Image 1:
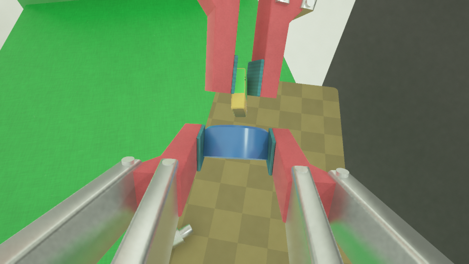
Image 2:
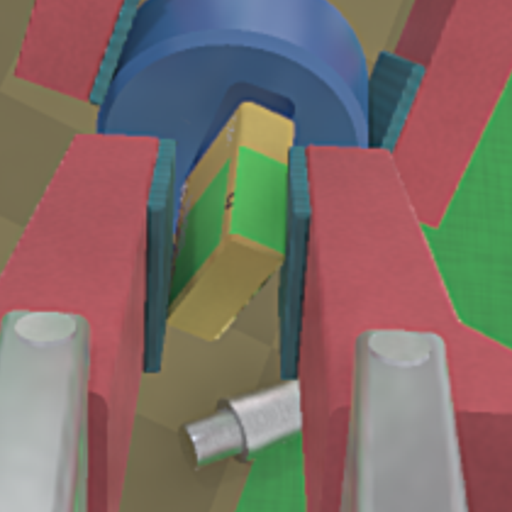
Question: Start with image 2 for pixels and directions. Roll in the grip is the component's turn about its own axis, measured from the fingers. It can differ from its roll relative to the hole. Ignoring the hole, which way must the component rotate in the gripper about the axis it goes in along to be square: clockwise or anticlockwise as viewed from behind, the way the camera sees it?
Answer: anticlockwise
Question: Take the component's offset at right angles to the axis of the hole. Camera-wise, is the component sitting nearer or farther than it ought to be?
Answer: nearer
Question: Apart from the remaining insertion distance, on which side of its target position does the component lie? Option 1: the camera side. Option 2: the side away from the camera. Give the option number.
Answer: 1
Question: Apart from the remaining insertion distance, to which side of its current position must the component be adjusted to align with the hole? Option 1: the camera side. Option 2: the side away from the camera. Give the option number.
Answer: 2
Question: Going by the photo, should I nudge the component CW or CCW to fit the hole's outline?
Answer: Nudge it 7° CCW.
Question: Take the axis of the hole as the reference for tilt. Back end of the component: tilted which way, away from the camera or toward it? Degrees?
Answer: Away from the camera, 5°
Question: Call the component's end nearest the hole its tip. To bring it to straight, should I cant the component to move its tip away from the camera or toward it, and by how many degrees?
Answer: Tip away from the camera, 5°
